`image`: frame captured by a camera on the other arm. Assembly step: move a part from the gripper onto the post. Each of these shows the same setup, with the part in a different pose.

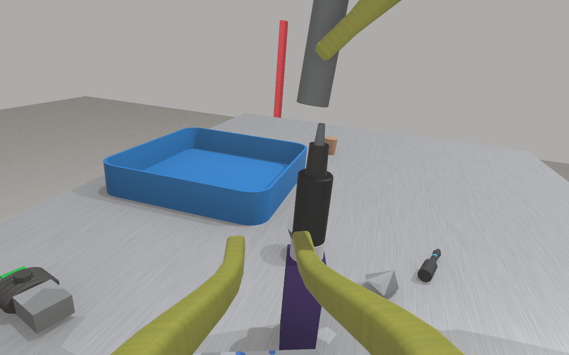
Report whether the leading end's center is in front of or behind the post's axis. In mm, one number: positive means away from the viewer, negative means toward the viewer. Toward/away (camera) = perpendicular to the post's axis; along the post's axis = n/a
+10.3
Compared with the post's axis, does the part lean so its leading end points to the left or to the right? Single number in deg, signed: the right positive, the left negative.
-4
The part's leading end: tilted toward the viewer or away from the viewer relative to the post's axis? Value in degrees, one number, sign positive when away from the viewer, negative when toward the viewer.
-5
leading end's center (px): (312, 104)
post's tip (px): (321, 123)

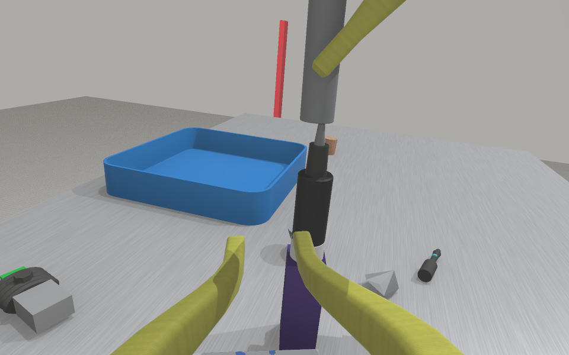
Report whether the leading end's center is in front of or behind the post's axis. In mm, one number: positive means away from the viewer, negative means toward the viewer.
+0.1
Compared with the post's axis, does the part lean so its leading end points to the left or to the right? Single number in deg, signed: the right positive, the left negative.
+1
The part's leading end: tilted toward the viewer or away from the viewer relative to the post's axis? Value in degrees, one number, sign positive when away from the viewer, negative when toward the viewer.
-2
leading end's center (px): (316, 120)
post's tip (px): (321, 123)

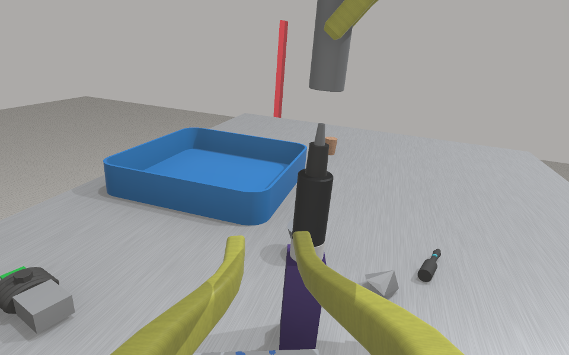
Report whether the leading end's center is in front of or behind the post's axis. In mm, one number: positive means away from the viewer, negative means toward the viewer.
-0.1
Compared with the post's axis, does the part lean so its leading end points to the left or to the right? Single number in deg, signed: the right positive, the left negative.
0
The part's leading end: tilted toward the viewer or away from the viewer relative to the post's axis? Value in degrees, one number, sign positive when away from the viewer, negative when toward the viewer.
0
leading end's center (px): (326, 89)
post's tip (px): (321, 123)

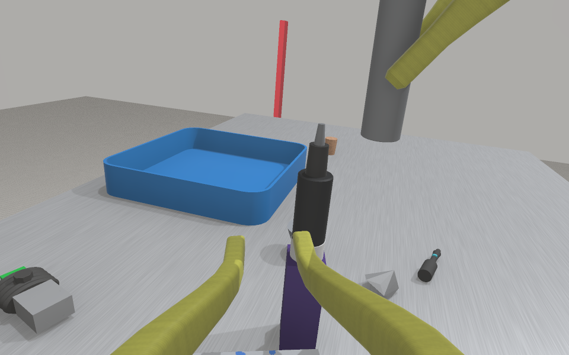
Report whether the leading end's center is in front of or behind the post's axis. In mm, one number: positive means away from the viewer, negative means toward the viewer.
-15.0
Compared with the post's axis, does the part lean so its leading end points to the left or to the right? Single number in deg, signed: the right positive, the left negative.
+1
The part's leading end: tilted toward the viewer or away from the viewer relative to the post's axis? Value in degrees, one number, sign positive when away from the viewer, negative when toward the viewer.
+2
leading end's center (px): (379, 136)
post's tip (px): (321, 123)
